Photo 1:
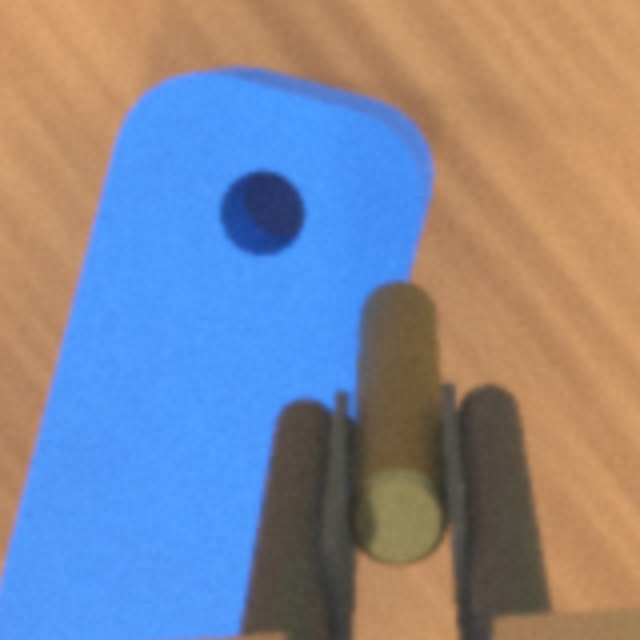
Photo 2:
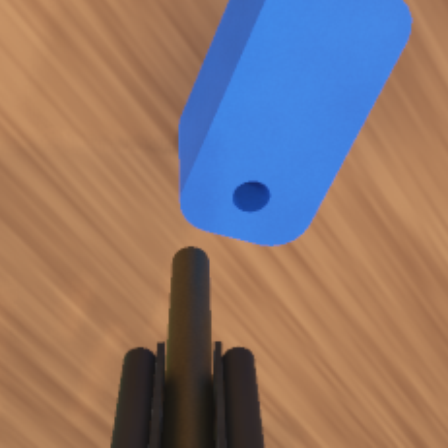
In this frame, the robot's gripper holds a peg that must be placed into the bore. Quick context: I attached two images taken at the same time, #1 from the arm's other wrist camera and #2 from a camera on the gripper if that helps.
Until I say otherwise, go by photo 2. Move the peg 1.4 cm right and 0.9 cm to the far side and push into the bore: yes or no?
No. Tilt the peg's rear end 10° to the far side, pivoting on its tip. Then make that move, and push it straight in.

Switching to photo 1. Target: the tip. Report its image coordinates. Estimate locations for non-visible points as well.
(398, 316)

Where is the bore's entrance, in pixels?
(262, 213)

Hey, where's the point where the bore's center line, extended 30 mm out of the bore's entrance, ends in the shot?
(218, 248)

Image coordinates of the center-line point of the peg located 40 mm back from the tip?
(398, 506)

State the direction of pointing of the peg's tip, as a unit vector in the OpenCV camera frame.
[0.00, -0.18, 0.98]

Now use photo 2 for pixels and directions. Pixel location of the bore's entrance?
(251, 196)

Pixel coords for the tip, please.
(190, 261)

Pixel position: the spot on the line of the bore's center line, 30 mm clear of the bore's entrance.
(271, 310)

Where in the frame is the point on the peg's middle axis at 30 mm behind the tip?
(188, 404)

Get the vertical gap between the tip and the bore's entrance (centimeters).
2.5 cm

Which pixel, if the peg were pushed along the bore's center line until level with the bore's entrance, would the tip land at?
(187, 171)

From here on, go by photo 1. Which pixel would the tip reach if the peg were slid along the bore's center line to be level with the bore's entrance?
(412, 277)

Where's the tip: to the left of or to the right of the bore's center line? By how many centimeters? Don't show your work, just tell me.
Right, 1.5 cm
